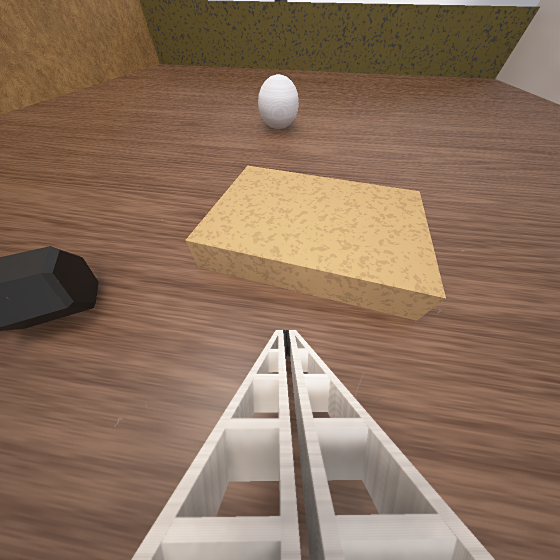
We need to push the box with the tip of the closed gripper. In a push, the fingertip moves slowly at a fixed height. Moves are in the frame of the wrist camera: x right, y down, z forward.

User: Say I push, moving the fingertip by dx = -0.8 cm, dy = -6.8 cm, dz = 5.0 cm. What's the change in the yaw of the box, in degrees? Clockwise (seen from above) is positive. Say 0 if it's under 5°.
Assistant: 17

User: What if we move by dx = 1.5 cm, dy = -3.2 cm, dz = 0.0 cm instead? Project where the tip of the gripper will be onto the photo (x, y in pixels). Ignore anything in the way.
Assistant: (311, 278)

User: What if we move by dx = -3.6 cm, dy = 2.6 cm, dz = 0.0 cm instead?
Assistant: (222, 381)

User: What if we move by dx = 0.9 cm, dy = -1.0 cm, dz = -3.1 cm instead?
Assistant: (309, 331)
